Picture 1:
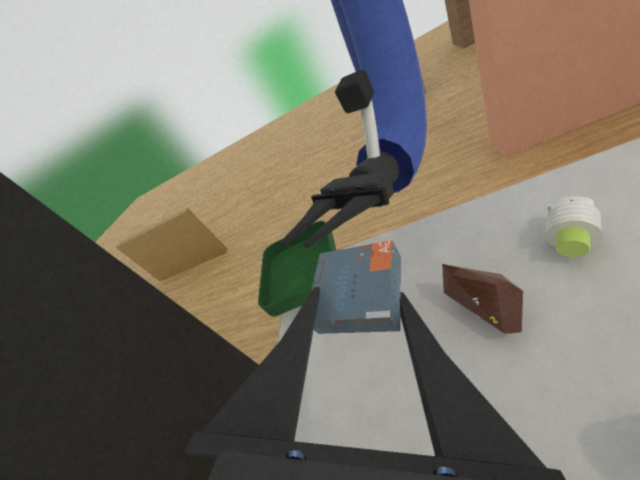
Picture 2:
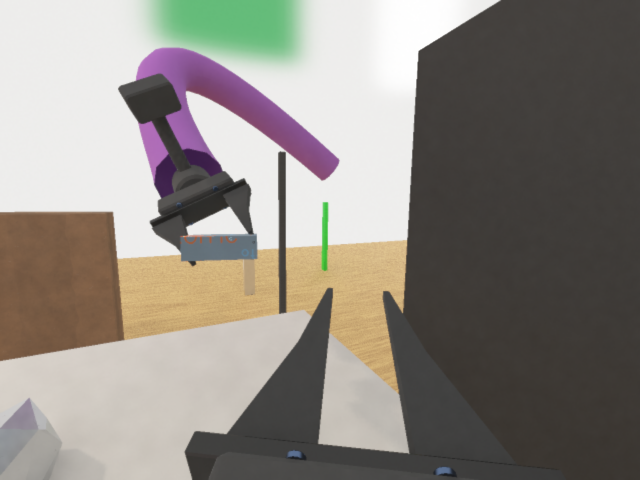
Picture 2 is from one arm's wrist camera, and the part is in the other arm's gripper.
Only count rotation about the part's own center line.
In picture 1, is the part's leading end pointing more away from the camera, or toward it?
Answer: Away
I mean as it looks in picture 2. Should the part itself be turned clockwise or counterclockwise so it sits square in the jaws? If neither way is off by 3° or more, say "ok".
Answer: Counterclockwise
